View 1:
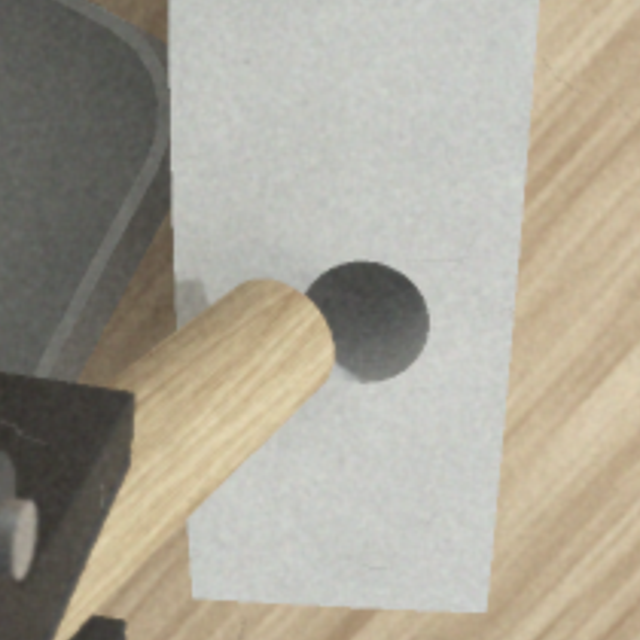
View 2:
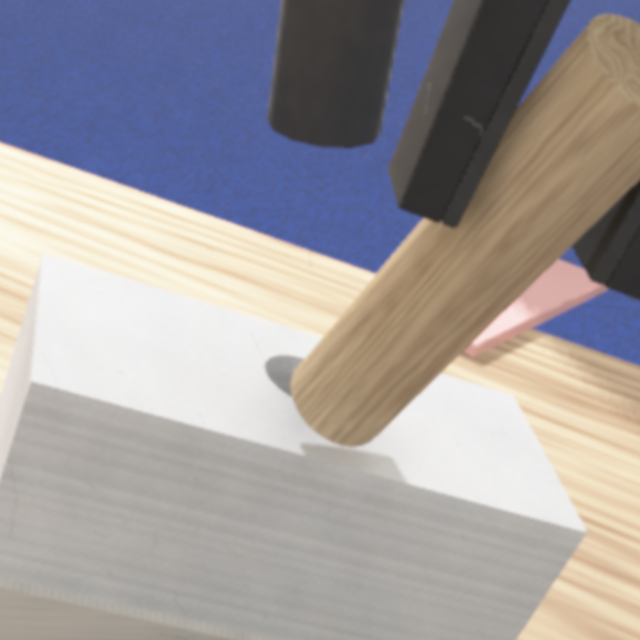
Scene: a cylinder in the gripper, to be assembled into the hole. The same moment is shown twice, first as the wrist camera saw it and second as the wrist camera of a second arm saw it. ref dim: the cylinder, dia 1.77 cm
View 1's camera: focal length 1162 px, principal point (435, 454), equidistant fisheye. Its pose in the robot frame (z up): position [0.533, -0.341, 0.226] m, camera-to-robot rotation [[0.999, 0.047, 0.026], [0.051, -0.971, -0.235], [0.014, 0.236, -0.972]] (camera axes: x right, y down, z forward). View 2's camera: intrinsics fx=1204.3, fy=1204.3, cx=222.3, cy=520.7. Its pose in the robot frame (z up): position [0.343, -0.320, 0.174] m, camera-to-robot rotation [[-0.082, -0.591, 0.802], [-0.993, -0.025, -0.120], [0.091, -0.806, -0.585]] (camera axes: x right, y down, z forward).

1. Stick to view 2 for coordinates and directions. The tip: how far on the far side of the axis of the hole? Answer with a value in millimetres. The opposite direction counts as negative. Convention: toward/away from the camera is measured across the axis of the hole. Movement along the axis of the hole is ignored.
-10
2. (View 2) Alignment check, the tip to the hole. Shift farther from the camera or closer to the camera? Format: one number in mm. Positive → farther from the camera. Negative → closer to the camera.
10
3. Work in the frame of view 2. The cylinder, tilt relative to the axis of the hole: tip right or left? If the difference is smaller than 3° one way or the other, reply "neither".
Left
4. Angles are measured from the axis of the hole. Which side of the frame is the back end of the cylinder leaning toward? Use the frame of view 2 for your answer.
Right
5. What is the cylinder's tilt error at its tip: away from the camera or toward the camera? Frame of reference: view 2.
The tip is off by 20° away from the camera.
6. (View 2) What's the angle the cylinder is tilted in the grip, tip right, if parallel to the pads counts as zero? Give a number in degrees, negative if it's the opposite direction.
-7
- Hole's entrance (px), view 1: (363, 323)
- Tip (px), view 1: (275, 339)
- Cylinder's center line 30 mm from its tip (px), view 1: (146, 451)
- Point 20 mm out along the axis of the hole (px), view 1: (354, 387)
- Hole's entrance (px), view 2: (311, 382)
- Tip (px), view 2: (337, 401)
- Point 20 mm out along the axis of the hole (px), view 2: (357, 283)
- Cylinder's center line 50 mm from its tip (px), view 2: (522, 202)
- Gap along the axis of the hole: 4 mm
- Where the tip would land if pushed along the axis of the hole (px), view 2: (328, 419)
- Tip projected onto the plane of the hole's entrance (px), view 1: (278, 329)
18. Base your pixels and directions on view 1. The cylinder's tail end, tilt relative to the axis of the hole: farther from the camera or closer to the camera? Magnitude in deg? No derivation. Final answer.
Farther, 10°
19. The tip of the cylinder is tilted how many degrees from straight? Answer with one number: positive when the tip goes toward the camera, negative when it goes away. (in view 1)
+10°
